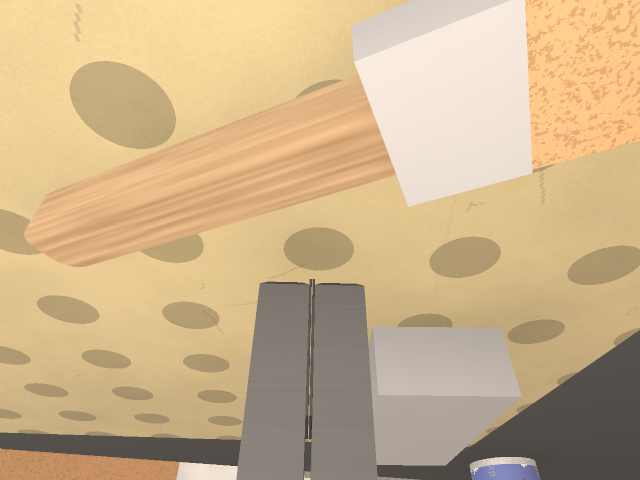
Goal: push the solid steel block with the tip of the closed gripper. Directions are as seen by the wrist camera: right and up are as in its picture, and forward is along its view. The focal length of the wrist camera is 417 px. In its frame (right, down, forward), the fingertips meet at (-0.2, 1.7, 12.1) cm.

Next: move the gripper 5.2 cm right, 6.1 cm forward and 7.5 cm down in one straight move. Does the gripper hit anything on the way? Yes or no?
Yes
